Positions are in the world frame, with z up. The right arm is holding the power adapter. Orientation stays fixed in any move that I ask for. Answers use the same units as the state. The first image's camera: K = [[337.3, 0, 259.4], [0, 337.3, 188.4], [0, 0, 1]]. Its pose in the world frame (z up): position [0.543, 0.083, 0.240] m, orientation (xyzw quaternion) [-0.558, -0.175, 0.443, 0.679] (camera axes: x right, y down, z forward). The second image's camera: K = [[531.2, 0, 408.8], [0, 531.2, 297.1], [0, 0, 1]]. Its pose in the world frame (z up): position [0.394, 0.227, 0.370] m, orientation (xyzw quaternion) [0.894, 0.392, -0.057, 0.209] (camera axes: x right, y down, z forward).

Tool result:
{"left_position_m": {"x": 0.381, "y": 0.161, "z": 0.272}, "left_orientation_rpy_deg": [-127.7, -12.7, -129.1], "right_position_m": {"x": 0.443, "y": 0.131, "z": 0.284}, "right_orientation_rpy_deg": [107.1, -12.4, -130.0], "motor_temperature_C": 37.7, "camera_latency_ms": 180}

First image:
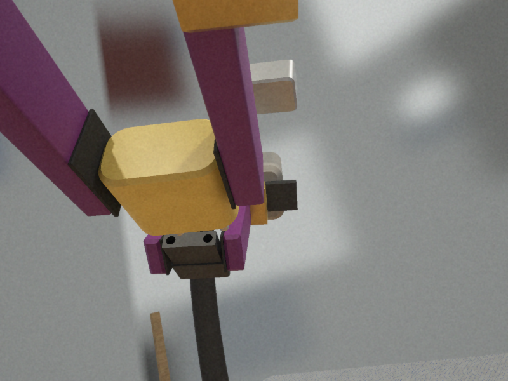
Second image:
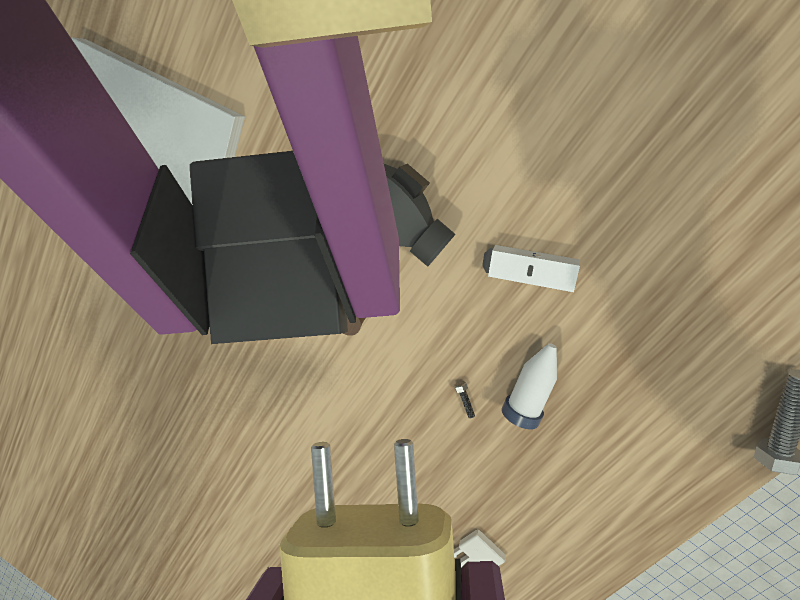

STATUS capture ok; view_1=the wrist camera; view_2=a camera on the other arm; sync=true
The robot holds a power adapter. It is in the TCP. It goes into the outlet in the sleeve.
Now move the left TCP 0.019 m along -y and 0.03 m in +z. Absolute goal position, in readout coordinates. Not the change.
{"x": 0.381, "y": 0.142, "z": 0.302}
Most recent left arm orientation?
[-127.7, -12.7, -129.1]
